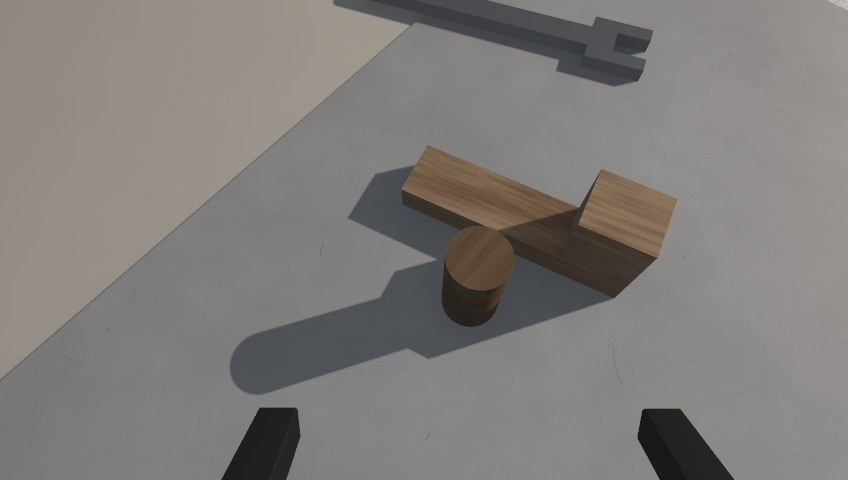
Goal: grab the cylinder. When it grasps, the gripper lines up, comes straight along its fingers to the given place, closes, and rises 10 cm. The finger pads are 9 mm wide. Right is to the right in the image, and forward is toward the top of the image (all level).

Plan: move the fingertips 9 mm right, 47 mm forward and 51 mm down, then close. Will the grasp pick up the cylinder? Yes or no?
No

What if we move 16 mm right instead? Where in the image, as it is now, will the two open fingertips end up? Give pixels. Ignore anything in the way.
[363, 423] and [704, 424]

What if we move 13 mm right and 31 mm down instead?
[366, 432] and [645, 433]

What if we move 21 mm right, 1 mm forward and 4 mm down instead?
[386, 419] and [715, 420]
